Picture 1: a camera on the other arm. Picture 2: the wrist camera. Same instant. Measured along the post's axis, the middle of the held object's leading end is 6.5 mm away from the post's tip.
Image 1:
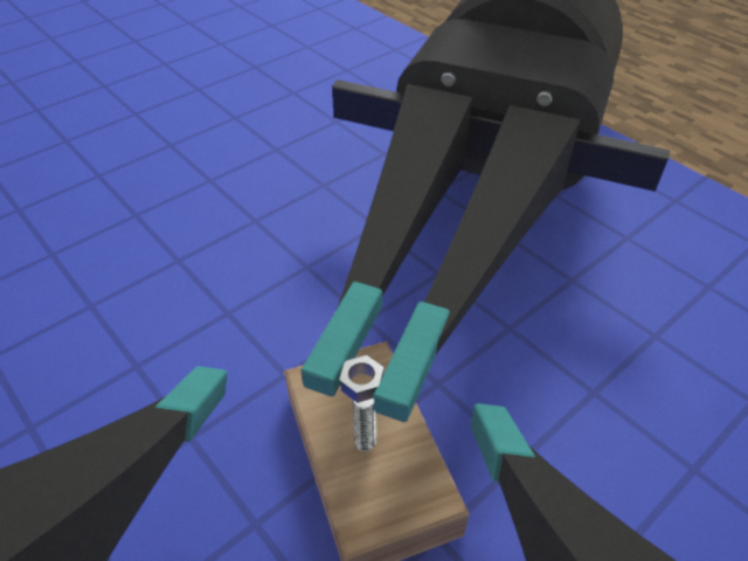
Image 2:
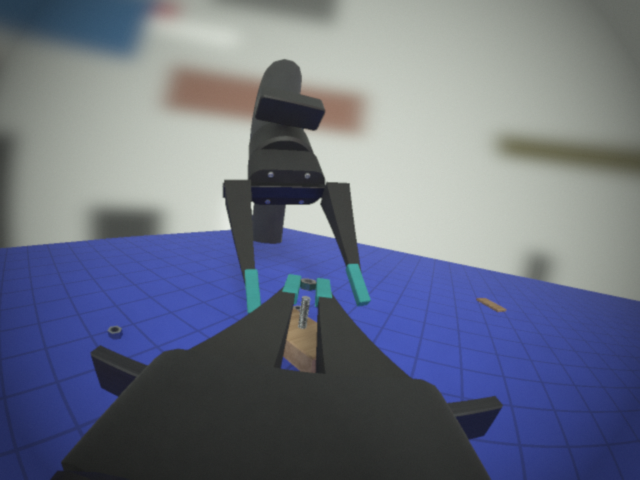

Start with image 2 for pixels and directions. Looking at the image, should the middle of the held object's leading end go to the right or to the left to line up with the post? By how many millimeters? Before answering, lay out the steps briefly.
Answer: Bottom at [307, 288], post at [306, 297]
Gap along the axis ≈ 6.5 mm
Pushed straight on, it lands at [306, 297]
Its miss has a component of 0.1 px to the right
Scale that way ≈ 1.52 px/mm
Offset = 0.1 / 1.52 = 0.1 mm
=> Left, 0.1 mm
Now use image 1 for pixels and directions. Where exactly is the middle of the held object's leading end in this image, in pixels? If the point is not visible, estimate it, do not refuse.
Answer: [362, 385]
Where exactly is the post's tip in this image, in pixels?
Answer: [363, 398]
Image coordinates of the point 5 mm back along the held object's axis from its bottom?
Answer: [361, 373]
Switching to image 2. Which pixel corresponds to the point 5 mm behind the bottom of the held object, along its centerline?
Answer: [308, 281]
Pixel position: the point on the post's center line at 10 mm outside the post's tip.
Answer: [308, 283]
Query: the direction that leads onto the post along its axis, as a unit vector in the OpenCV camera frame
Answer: [-0.14, 0.98, 0.14]
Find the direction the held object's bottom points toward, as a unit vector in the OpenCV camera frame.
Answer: [-0.16, 0.98, 0.13]
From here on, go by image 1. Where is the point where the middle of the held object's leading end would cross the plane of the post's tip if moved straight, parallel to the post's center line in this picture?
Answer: [362, 399]
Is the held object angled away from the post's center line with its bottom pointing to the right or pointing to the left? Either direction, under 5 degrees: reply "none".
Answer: none
